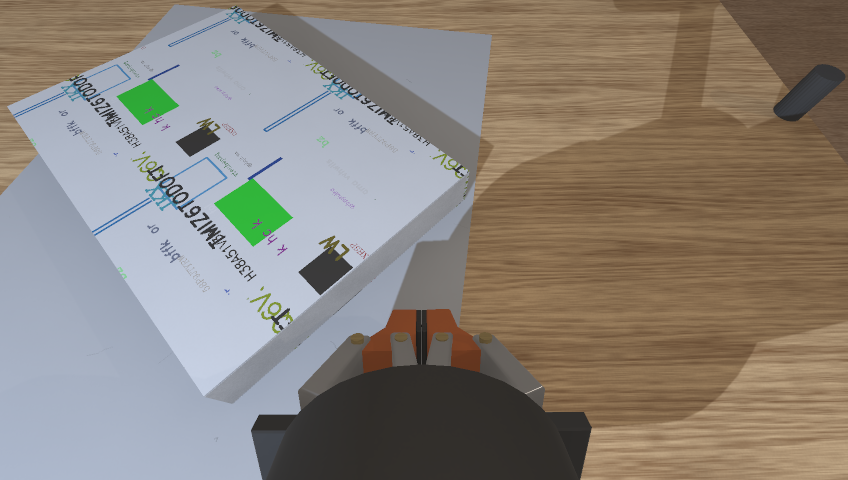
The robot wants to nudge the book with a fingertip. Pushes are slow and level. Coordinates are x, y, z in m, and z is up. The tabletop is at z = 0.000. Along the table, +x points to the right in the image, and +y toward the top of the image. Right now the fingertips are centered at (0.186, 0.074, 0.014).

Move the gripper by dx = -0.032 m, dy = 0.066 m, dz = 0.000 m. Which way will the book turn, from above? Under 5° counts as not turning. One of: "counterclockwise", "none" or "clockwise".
counterclockwise

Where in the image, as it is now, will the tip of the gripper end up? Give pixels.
(358, 201)

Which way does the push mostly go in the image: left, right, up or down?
up

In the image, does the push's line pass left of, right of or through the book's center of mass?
Right of it

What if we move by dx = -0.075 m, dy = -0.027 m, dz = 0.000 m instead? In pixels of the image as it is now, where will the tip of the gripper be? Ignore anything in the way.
(222, 404)

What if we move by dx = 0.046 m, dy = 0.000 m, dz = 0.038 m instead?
(563, 299)

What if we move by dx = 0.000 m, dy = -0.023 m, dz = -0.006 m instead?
(421, 394)

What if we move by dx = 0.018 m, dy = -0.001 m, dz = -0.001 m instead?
(464, 334)

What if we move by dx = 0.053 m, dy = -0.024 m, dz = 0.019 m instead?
(578, 385)

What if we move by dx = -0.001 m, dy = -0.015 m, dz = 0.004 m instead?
(418, 367)
